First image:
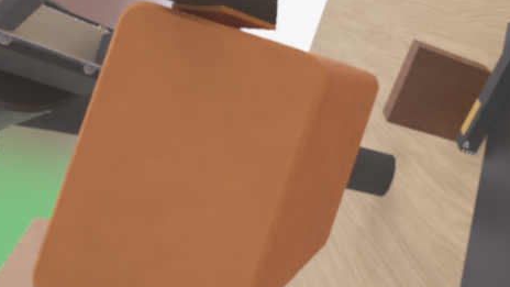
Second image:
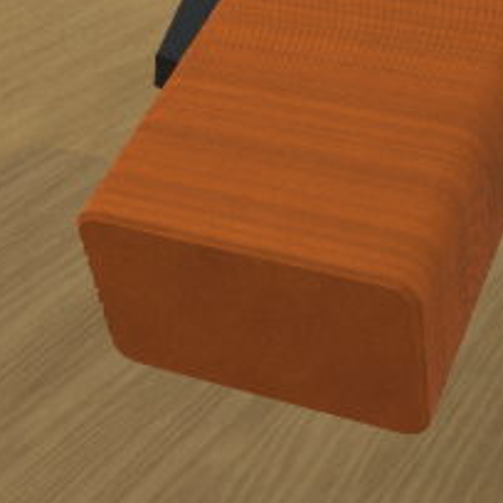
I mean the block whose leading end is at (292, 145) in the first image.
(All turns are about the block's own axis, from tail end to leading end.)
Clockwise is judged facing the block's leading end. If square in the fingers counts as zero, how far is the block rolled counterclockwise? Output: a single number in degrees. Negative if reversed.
15
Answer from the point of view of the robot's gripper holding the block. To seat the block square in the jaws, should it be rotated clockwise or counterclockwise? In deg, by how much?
Counterclockwise, 15°
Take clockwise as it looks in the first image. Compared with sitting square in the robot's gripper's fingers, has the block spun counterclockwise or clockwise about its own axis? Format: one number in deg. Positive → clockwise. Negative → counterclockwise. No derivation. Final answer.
15
